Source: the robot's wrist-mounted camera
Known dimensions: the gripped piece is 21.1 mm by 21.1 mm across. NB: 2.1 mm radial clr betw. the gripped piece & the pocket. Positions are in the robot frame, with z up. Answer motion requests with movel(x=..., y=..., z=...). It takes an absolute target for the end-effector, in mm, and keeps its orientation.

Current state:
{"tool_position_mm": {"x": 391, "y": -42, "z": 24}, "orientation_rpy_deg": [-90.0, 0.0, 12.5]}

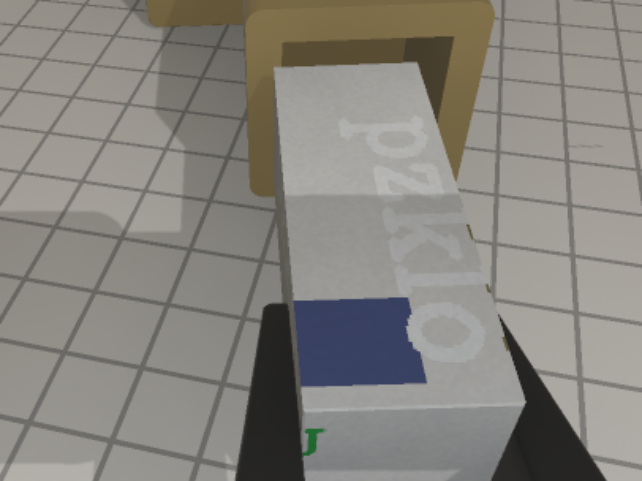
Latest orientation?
[-90.0, 0.0, 12.5]
